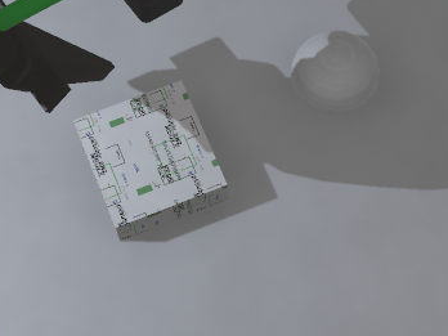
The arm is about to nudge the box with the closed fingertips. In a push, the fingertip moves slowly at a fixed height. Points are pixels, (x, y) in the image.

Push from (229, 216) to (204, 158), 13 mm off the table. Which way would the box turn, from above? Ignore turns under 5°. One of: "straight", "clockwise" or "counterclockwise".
counterclockwise
